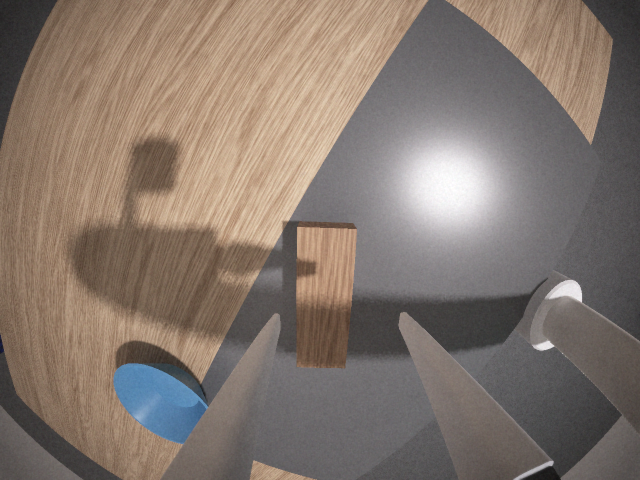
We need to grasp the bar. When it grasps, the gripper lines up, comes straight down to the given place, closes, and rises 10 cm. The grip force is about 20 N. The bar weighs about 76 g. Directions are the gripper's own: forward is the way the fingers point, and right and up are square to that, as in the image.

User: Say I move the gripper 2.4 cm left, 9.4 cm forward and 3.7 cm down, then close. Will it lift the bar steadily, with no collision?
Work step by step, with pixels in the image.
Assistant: Open fingertips: [268, 302] and [337, 303]
Their height above the table: 0.8 cm
Way in: a finger hits the bar at [340, 316].
Answer: No.

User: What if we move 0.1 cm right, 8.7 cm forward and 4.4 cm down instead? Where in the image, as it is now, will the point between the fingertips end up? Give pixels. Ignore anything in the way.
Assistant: [333, 314]

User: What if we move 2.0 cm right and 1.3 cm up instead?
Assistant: [384, 295]
